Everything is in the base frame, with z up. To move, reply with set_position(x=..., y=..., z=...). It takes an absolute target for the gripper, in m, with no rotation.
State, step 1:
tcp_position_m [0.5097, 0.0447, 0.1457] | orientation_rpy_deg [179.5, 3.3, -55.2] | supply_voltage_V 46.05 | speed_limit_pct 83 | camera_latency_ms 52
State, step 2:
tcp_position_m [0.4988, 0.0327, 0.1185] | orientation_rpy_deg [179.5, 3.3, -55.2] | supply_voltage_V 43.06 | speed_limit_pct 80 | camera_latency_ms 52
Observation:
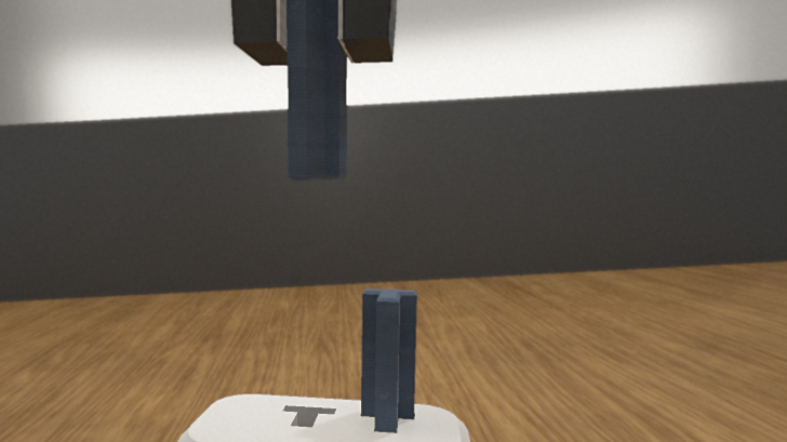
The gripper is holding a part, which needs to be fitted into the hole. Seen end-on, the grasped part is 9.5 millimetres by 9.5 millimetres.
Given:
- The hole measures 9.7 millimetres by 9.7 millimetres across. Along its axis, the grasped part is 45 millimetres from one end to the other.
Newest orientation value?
[179.5, 3.3, -55.2]
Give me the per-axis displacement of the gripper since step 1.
[-0.0109, -0.0120, -0.0272]
